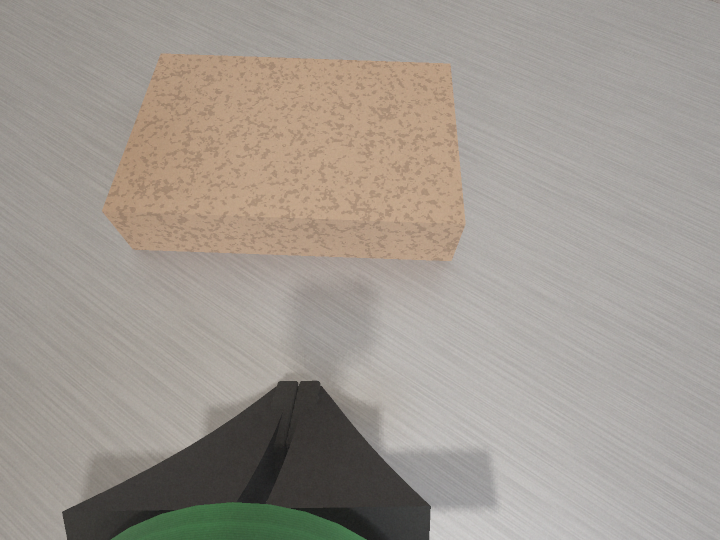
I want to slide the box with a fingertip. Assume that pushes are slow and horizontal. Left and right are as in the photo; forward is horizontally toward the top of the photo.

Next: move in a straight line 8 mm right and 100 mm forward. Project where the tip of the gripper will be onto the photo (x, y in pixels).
(333, 155)

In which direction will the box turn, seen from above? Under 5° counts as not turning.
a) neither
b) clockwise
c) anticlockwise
c

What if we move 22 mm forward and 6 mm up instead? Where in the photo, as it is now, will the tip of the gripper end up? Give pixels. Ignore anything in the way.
(302, 325)

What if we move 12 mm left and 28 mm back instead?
(250, 503)

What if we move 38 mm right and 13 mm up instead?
(427, 390)

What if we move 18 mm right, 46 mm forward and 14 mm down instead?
(358, 286)

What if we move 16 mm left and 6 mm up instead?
(243, 395)

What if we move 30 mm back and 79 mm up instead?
(220, 502)

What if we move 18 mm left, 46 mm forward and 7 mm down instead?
(260, 278)
